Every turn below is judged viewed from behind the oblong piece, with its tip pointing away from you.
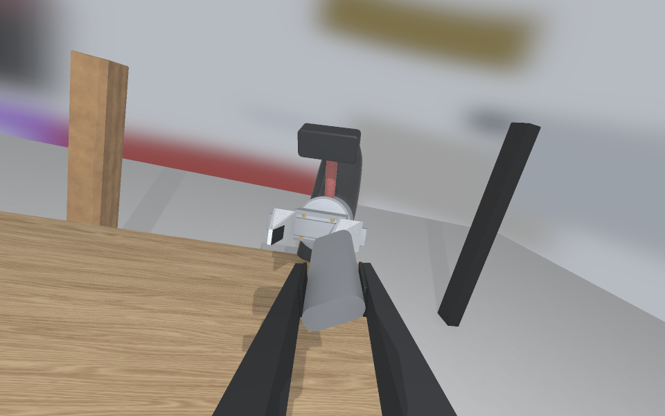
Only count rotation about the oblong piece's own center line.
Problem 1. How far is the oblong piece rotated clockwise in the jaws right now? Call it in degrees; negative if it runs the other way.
-19
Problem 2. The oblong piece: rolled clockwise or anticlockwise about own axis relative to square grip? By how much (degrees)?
anticlockwise, 19°
